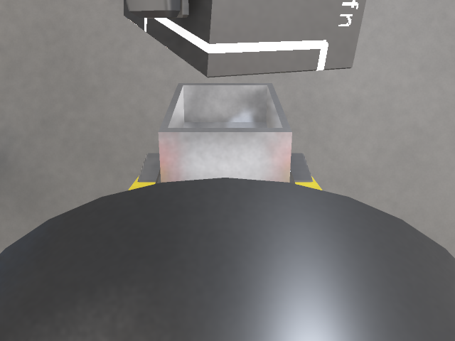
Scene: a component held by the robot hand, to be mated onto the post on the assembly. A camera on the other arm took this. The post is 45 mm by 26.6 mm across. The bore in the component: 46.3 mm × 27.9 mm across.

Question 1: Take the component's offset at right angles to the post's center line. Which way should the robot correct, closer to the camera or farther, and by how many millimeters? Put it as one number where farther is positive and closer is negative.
+3.0 mm
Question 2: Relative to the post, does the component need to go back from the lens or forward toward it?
Back from the lens, 3.0 mm.
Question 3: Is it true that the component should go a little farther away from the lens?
Yes
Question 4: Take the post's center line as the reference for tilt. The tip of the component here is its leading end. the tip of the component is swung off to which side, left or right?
left
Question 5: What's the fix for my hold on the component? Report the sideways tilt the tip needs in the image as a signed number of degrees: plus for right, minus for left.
4.9°
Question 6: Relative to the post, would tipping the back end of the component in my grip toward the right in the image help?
No
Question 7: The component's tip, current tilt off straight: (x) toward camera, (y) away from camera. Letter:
y
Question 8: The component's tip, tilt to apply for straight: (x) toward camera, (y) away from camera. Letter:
x
